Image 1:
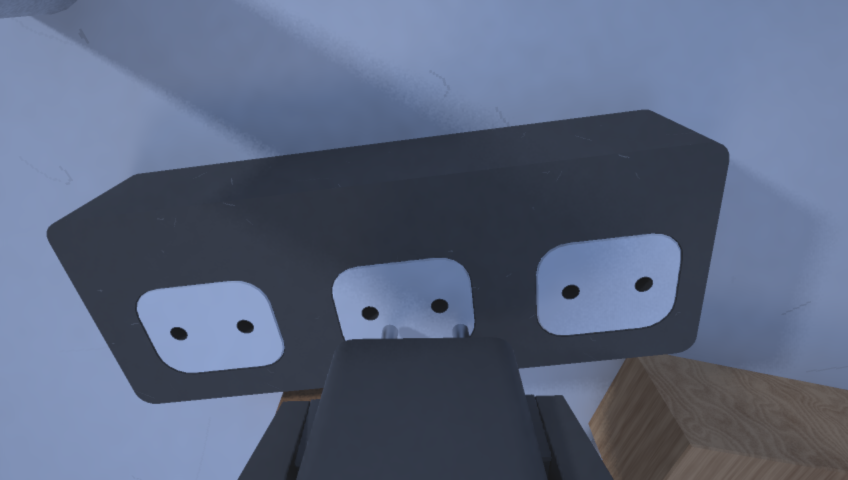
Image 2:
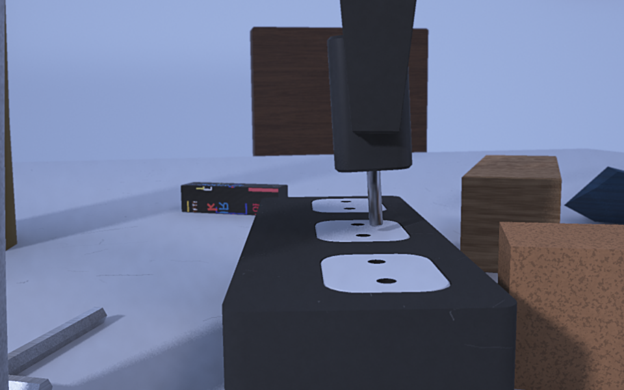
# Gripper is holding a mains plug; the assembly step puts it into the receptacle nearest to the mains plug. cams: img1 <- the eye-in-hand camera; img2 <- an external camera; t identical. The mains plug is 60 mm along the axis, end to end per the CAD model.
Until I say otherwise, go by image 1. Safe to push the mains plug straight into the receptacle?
No. Tilt the mains plug's rear end 3° farther from the camera, pivoting on its tip. Turn it 6° counterclockwise, as seen from its rear end. Move the mains plug 6 mm left and 5 mm closer to the camera. Then push it straight in.
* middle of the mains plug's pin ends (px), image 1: (425, 329)
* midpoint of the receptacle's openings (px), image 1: (404, 309)
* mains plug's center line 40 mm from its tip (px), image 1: (423, 453)
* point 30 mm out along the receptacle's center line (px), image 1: (399, 394)
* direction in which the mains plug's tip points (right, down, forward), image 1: [0.01, -0.41, 0.91]
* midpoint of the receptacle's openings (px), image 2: (360, 229)
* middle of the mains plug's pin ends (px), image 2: (375, 220)
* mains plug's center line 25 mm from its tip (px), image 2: (371, 146)
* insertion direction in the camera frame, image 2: [0.01, 0.99, 0.14]
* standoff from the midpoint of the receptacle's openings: 2 mm
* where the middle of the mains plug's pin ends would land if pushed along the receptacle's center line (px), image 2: (375, 226)
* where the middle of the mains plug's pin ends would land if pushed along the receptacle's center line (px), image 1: (425, 324)
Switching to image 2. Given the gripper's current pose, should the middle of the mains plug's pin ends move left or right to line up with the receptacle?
left
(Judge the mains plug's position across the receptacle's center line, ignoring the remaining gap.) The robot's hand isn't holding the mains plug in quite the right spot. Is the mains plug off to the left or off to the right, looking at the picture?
It's off to the right.
